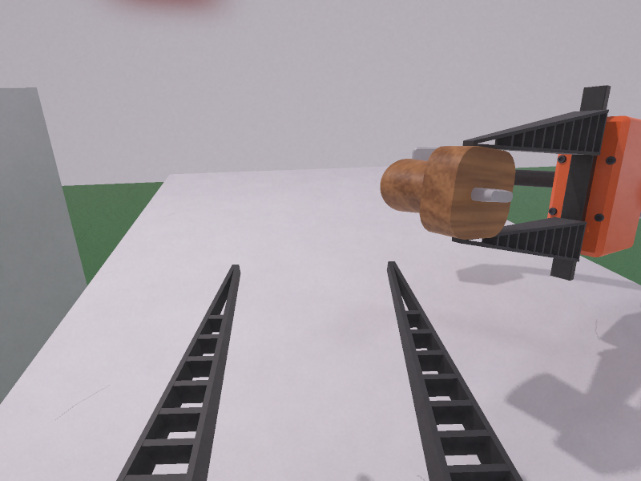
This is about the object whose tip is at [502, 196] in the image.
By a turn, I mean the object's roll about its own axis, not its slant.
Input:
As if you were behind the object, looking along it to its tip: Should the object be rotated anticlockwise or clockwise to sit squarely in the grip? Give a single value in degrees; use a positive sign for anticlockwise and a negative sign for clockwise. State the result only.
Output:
-3
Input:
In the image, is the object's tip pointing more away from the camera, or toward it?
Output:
toward
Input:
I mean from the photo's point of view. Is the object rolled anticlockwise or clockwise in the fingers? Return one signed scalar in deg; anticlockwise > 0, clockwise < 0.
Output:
-3
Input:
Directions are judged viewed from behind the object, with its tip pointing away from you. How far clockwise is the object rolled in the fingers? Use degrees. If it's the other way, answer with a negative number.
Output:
-3
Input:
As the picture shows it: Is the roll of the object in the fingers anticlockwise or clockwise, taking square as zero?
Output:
clockwise
